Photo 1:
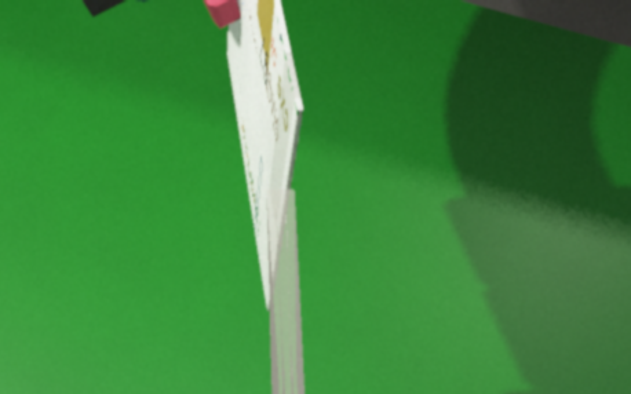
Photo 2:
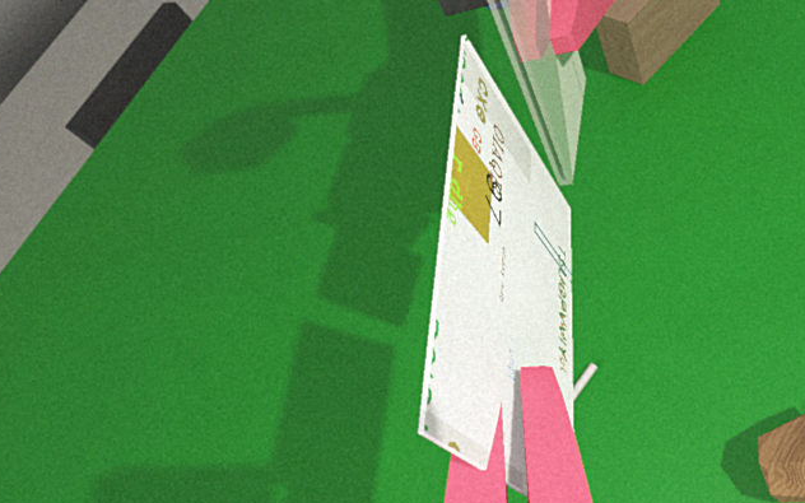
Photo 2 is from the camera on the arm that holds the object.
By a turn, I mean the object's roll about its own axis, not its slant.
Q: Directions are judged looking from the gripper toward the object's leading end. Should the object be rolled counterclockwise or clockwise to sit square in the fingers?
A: Clockwise
